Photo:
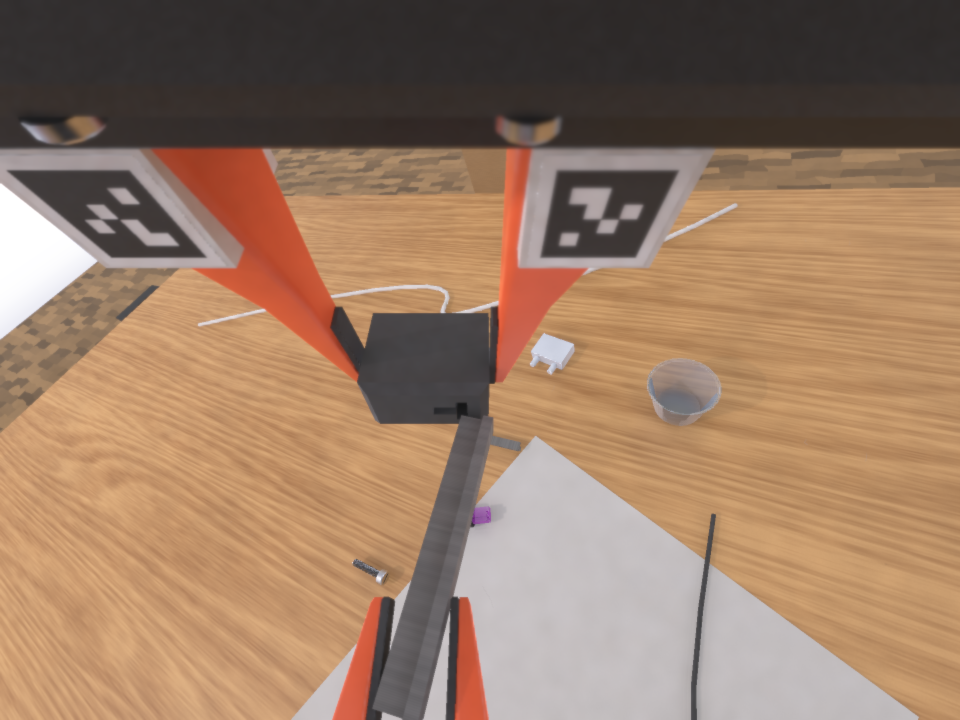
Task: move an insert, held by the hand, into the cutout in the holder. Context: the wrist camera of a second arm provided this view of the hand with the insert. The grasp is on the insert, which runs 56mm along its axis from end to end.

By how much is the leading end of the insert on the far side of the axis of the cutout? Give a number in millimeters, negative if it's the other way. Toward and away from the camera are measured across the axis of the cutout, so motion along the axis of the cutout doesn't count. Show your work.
Tip at (477, 421), cutout at (450, 411)
Gap along the axis ≈ 1.6 mm
Pushed straight in, it lands at (477, 416)
Its miss has a component of 4.2 px away from the camera
Scale that way ≈ 1.92 px/mm
Offset = 4.2 / 1.92 = 2.2 mm
Answer: 2.2
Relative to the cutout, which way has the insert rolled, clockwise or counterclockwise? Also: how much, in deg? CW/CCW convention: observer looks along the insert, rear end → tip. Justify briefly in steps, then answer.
Across its tip, its midline runs from (461, 418) to (493, 424)
Matched to the cutout, that would run from (461, 418) to (493, 425)
So it's rolled about 1° counterclockwise
Answer: 1 degree counterclockwise
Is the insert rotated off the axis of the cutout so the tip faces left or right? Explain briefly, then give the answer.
Tip at (477, 421)
50 mm back along its center line: (409, 669)
If it were straight, that would be at (475, 680)
The difference has a component of 66.6 px left
At about 5.7 px/mm, that's 66.6 / 5.7 = 11.7 mm
Its rear end leans asin(11.7 / 50) = 14° that way, so its tip points right
Answer: right
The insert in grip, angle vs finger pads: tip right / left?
right
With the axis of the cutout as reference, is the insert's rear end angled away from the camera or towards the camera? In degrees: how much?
2 degrees away
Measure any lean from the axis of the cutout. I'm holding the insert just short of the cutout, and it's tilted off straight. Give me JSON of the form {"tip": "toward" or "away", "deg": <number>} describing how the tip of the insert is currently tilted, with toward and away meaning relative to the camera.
{"tip": "toward", "deg": 2}
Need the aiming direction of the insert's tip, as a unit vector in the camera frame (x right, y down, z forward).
[0.24, -0.79, 0.56]
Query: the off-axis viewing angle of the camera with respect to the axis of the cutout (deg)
61
